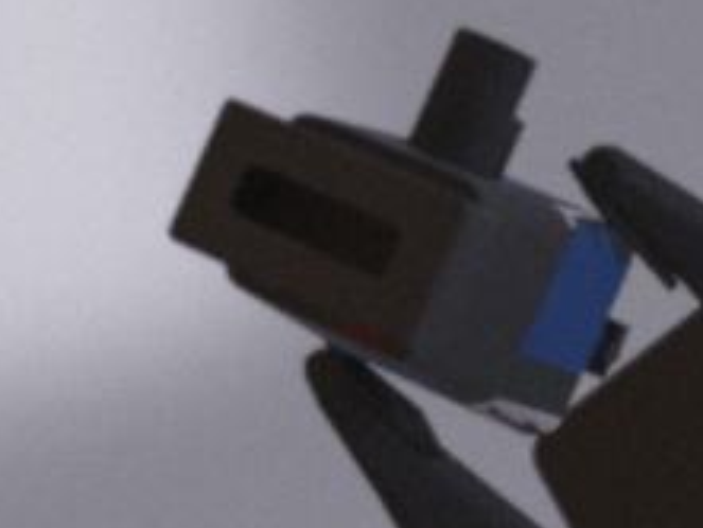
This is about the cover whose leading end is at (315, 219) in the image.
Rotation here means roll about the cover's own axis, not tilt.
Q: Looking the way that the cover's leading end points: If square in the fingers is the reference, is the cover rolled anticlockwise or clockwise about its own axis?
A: Clockwise
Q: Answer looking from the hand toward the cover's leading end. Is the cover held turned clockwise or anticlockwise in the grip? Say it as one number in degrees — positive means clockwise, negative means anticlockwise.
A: 31
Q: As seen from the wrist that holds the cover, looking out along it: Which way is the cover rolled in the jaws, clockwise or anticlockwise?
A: Clockwise
